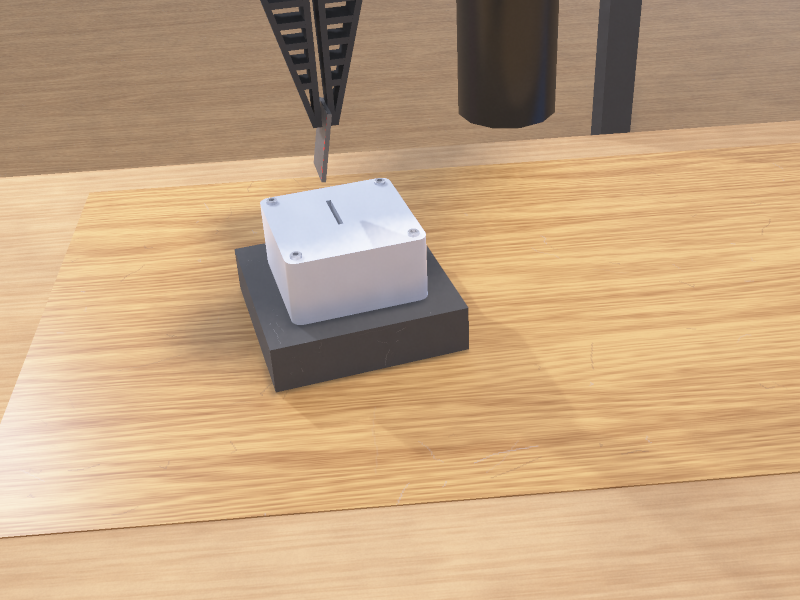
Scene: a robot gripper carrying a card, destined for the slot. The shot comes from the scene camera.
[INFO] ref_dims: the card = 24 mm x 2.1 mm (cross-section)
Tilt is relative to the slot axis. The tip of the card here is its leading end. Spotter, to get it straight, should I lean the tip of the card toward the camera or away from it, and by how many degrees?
Away from the camera, 5°
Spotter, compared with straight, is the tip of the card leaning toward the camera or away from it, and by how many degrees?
Toward the camera, 5°
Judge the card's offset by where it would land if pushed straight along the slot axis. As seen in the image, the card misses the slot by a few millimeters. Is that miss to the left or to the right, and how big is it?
To the left, 5.2 mm
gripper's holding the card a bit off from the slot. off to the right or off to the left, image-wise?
to the left
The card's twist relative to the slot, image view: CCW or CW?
CW
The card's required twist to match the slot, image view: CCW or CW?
CCW
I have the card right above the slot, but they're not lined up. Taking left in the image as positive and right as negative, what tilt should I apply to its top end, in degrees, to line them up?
10°
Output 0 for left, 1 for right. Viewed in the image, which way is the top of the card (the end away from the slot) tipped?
1
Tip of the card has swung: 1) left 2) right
1
